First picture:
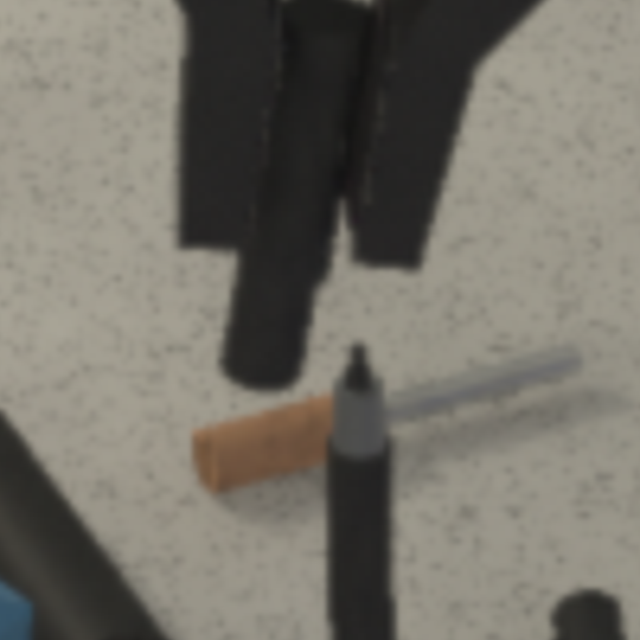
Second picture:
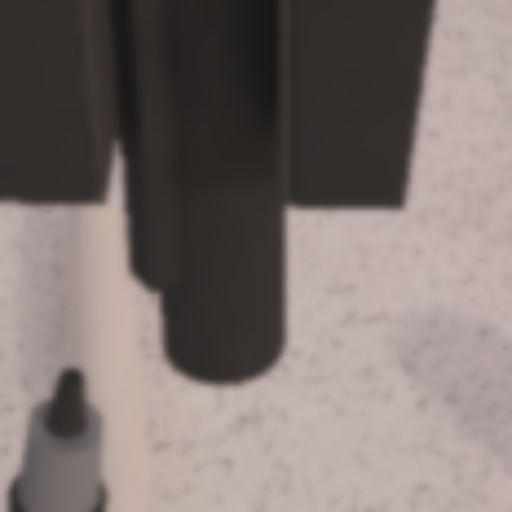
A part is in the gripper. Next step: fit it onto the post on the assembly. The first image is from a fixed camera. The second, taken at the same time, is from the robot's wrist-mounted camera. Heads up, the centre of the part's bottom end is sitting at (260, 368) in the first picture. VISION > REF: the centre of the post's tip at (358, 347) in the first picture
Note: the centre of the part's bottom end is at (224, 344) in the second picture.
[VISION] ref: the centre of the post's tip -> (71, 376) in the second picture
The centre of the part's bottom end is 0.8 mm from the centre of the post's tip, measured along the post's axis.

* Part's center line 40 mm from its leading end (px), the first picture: (313, 70)
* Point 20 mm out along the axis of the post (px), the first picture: (356, 200)
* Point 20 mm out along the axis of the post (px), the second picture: (96, 166)
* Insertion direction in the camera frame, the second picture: [-0.17, 0.78, 0.61]
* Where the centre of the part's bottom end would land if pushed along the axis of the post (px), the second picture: (222, 352)
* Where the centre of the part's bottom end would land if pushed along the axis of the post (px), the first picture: (260, 374)

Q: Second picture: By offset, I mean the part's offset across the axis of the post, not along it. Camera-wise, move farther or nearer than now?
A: Nearer

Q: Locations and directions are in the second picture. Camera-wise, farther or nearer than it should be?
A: Farther

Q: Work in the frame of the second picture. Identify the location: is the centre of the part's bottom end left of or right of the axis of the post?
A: Right

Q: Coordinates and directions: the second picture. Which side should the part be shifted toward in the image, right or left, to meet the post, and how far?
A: Left, 11 mm
